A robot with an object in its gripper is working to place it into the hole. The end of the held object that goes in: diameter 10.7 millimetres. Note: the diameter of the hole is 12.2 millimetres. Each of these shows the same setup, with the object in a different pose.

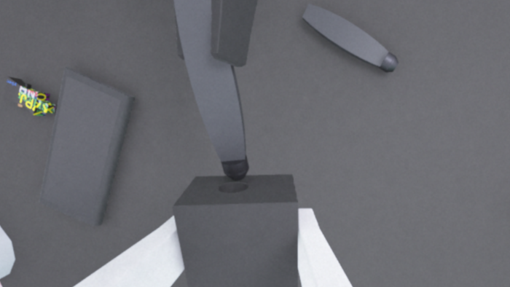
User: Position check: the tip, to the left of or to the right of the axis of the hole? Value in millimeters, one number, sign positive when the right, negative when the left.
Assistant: +3
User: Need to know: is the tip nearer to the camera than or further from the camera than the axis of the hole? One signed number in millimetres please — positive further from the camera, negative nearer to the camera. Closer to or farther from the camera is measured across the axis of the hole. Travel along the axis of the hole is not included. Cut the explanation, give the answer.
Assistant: +6
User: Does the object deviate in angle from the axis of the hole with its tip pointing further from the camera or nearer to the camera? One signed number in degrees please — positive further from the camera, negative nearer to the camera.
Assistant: +13
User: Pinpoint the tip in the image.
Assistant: [238, 176]
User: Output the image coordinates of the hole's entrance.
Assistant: [233, 187]
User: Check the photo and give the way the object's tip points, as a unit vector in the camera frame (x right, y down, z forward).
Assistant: [0.07, 0.77, 0.63]

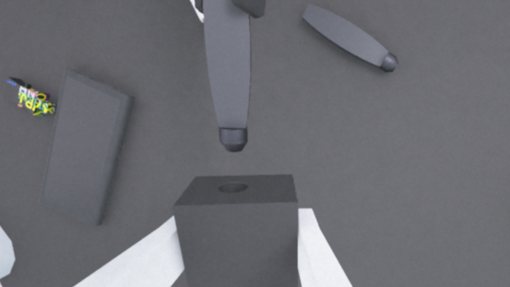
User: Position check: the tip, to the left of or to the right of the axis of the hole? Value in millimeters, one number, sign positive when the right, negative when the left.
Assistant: +2
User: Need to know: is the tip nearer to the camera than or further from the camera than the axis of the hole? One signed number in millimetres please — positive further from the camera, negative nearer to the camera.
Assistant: 0
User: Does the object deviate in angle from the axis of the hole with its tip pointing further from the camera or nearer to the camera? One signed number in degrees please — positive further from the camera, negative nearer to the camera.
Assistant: +2
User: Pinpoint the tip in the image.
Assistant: [234, 149]
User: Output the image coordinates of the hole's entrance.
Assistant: [233, 187]
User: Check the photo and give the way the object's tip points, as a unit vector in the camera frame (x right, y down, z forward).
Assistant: [-0.05, 0.90, 0.44]
